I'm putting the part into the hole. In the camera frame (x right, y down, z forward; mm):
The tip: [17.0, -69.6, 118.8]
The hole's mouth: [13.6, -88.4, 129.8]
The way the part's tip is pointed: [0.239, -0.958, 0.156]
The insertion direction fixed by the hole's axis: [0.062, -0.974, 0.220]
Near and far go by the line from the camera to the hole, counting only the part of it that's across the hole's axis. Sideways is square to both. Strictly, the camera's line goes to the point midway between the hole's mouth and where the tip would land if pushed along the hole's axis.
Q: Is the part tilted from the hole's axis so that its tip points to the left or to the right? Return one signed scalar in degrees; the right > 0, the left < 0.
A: 11

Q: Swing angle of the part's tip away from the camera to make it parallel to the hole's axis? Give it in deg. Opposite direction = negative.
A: 3

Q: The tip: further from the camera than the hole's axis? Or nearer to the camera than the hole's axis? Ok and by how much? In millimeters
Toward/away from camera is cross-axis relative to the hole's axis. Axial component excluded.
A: 6 mm nearer

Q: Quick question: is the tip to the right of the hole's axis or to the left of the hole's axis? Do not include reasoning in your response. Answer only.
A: right
